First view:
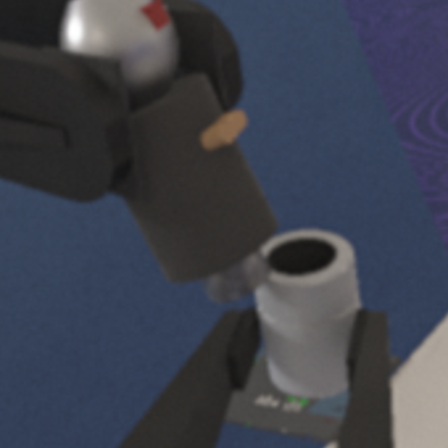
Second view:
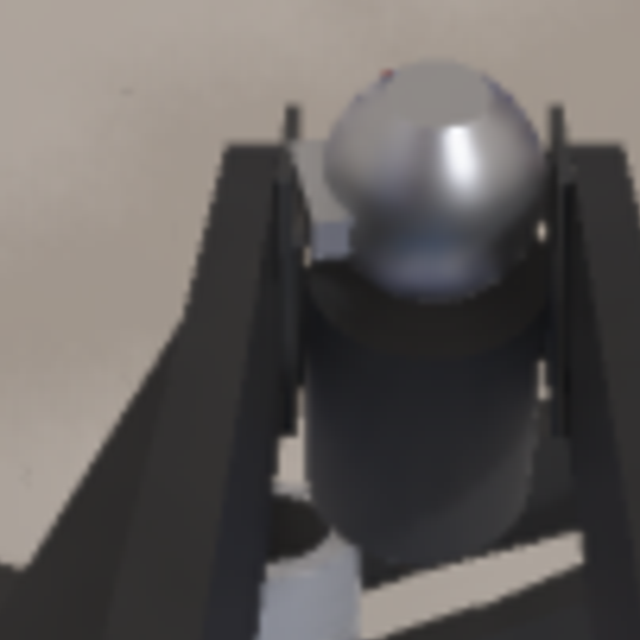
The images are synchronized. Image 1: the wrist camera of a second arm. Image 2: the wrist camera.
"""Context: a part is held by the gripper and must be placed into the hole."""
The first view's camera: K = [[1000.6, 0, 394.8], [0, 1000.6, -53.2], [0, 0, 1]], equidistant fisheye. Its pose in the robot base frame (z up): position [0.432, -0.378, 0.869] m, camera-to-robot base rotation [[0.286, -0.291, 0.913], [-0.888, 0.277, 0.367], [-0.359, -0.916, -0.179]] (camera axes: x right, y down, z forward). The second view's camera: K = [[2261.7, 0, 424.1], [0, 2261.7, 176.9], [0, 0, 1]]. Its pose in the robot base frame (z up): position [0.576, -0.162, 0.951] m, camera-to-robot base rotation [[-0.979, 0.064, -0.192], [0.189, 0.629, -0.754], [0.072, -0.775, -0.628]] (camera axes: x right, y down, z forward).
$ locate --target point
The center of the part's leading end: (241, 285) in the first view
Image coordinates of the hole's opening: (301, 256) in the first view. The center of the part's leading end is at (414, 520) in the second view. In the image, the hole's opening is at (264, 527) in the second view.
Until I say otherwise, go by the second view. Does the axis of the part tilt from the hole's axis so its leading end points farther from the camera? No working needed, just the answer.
Yes

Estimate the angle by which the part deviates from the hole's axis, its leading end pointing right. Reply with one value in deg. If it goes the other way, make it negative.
-1

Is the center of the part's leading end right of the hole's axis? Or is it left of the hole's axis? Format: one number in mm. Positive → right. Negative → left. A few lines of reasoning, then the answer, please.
Leading end at (414, 520), hole at (264, 527)
Gap along the axis ≈ 2.0 mm
Pushed straight in, it lands at (414, 539)
Its miss has a component of 150.5 px right
Scale that way ≈ 11.52 px/mm
Offset = 150.5 / 11.52 = 13.1 mm
Answer: 13.1

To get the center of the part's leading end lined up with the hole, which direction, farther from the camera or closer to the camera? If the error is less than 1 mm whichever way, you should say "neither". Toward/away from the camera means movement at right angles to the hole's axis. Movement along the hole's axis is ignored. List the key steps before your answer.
The second view: leading end at (414, 520), hole at (264, 527)
The first view: leading end at (241, 285), hole at (301, 256)
Let g be the gap along the axis, d the offset away from the second view's camera, and s the offset to the right in the second view
s ≈ 13.1 mm
In the second view it looks 0.1 mm out along the axis: 0.86 g + 0.52 d - 0.02 s = 0.1
In the first view it looks -9.6 mm across the axis (right is positive): 0.82 d - 0.57 s = -9.6
Solving: g = 2.0 mm, d = -2.6 mm
Answer: Farther
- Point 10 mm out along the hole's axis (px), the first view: (294, 202)
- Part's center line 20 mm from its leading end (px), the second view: (423, 365)
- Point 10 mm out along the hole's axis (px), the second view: (261, 426)
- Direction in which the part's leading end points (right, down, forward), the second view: [-0.04, 0.72, 0.69]
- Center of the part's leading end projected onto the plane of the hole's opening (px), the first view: (243, 295)
